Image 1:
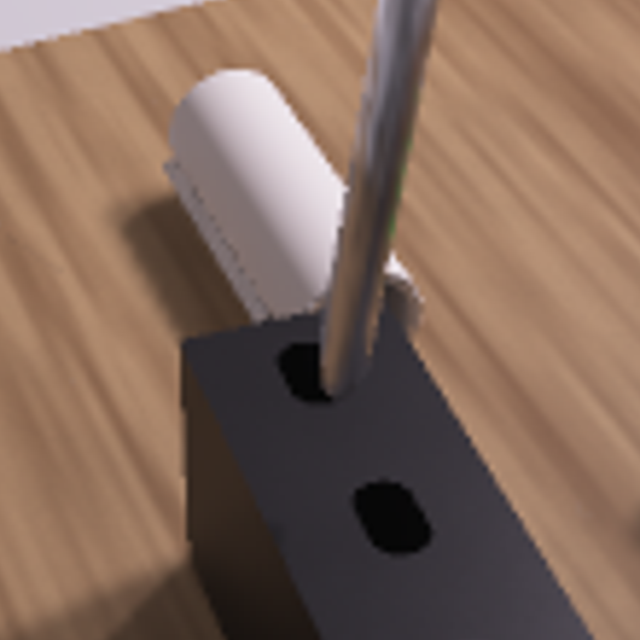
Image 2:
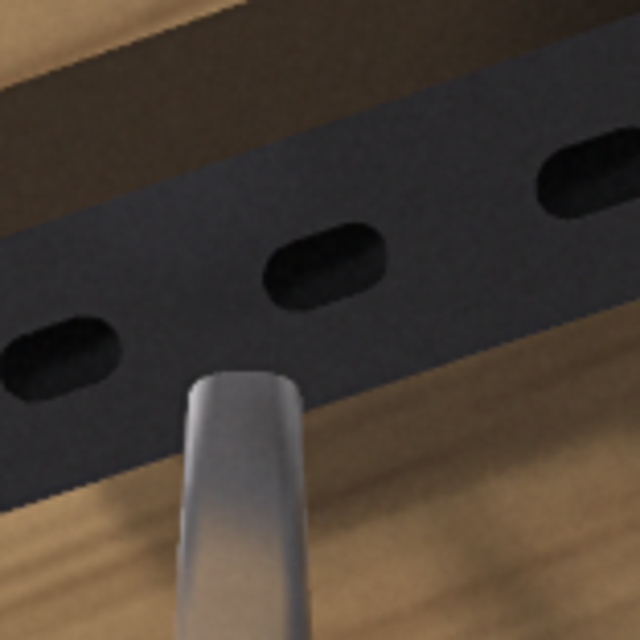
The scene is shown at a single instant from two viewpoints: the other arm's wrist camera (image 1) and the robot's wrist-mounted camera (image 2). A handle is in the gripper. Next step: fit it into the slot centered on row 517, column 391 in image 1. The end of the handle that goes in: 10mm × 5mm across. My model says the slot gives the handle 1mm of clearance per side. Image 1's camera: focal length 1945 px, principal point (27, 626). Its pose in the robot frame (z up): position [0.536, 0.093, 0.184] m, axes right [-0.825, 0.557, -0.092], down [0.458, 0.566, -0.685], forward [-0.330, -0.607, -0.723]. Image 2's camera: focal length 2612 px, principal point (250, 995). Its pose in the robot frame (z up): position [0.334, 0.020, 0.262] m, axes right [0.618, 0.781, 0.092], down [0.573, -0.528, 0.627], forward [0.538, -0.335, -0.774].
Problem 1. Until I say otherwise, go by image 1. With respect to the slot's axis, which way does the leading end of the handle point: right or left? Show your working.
Leading end at (337, 383)
30 mm back along its center line: (385, 127)
If it were straight, that would be at (345, 141)
The difference has a component of 39.3 px right
At about 10.49 px/mm, that's 39.3 / 10.49 = 3.7 mm
Its back end leans asin(3.7 / 30) = 7° that way, so its leading end points left
So: left
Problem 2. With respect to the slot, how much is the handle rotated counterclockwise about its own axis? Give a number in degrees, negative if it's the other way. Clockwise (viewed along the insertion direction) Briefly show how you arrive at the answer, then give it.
Across its leading end, its midline runs from (323, 382) to (351, 384)
Matched to the slot, that would run from (324, 384) to (350, 381)
So it's rolled about 18° clockwise
So: -18
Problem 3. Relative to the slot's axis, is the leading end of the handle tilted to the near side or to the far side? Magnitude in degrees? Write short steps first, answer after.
Leading end at (337, 383)
30 mm back along its center line: (385, 127)
If it were straight, that would be at (345, 141)
The difference has a component of 17.3 px to the far side
At about 5.78 px/mm, that's 17.3 / 5.78 = 3.0 mm
Its back end leans asin(3.0 / 30) = 6° that way, so its leading end points to the near side
So: 6° to the near side
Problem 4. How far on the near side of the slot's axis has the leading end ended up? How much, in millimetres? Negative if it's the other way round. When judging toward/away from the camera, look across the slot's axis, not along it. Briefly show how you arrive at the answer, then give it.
Image 1: leading end at (337, 383), slot at (391, 517)
Image 2: leading end at (244, 388), slot at (326, 267)
Let g be the gap along the axis, d the offset away from image 1's camera, and s the offset to the right in image 1
s ≈ -6.3 mm
In image 1 it looks 14.1 mm out along the axis: 0.73 g + 0.69 d + 0.01 s = 14.1
In image 2 it looks -9.8 mm across the axis (right is positive): -0.94 d + 0.34 s = -9.8
Solving: g = 11.7 mm, d = 8.1 mm
So: -8.1
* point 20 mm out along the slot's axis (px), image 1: (400, 373)
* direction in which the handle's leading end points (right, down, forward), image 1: [-0.05, 0.74, 0.67]
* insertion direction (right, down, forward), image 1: [0.09, 0.68, 0.72]
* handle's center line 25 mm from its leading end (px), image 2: (244, 488)
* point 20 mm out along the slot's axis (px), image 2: (352, 364)
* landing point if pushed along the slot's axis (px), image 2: (233, 330)
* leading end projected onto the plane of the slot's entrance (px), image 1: (335, 465)
